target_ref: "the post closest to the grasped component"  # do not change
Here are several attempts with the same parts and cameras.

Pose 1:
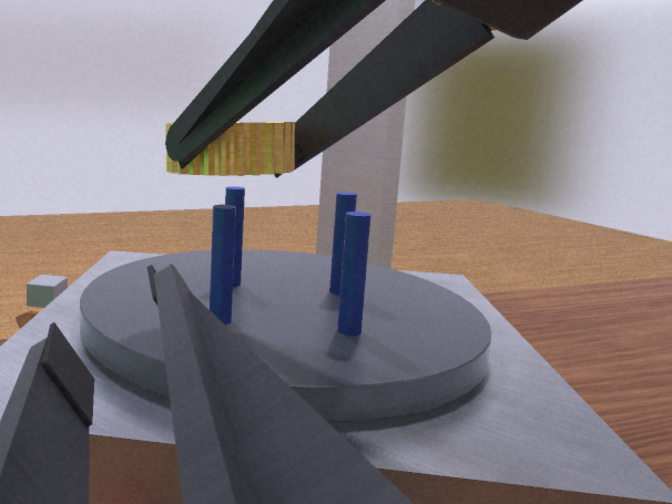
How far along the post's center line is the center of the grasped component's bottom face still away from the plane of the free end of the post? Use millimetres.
15.9 mm

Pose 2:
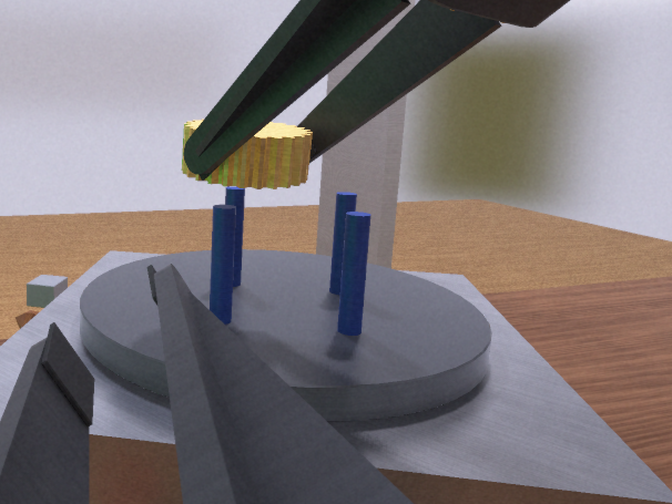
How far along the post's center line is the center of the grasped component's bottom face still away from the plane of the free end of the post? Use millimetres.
14.1 mm

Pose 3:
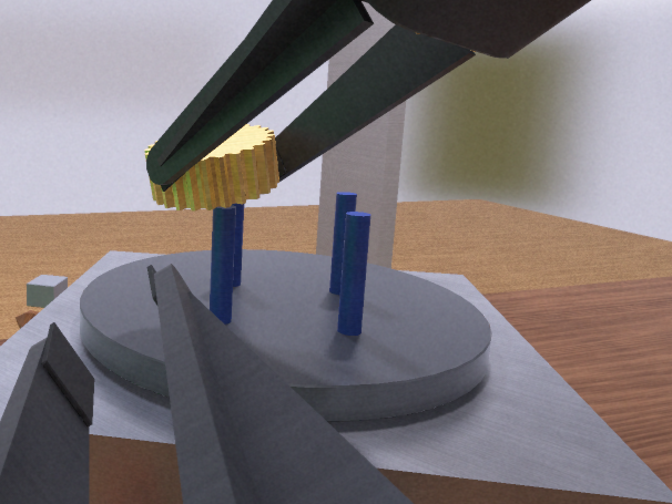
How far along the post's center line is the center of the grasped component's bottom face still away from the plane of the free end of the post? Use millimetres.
8.9 mm

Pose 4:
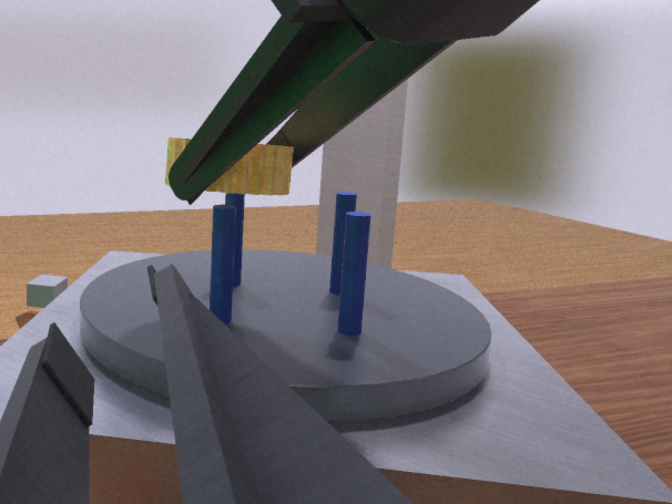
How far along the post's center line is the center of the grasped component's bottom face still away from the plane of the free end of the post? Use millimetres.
7.3 mm

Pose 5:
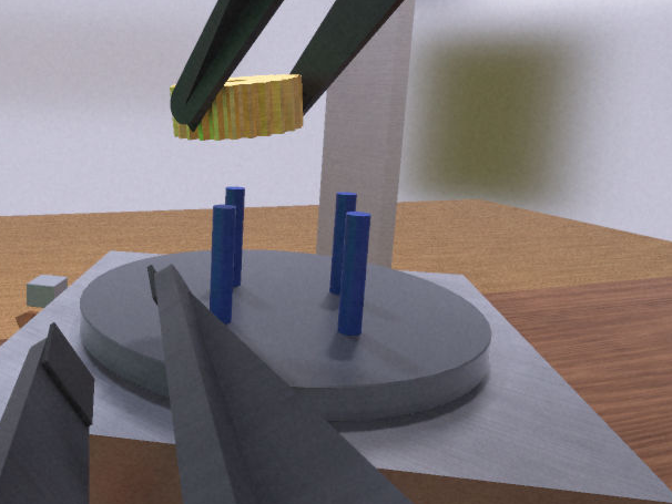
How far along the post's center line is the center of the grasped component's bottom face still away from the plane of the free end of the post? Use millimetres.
33.2 mm
